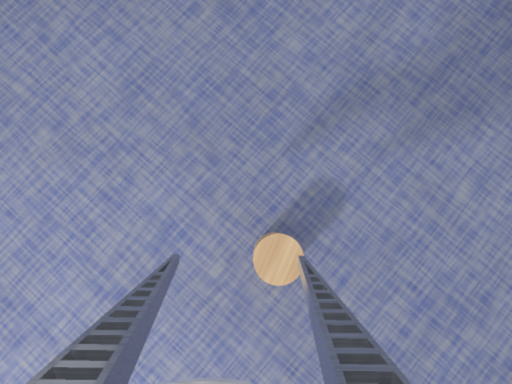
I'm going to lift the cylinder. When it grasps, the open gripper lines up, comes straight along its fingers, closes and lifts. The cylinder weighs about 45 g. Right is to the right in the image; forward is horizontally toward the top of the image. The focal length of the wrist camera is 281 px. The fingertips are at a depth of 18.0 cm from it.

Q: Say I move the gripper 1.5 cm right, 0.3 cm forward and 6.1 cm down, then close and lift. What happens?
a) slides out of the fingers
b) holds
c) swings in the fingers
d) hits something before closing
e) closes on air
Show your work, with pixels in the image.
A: Open fingertips: (215, 247) and (304, 248)
Their height above the table: 4.0 cm
Way in: clear.
The fingers overlap it by 2.2 cm from their tips.
Width at the pads: 3.9 cm
Once gripped, the pads press on it head-on.
Weight: about 45 g
Center of mass: (275, 255)
The pads can hold that.
Answer: b

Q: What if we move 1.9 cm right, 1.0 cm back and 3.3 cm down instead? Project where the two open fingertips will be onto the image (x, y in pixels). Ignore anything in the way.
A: (216, 266) and (316, 267)

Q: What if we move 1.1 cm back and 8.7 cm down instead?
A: (203, 259) and (284, 261)

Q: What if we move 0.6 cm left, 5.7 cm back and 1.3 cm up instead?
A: (159, 363) and (292, 364)

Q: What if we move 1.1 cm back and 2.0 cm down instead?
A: (186, 270) and (293, 271)
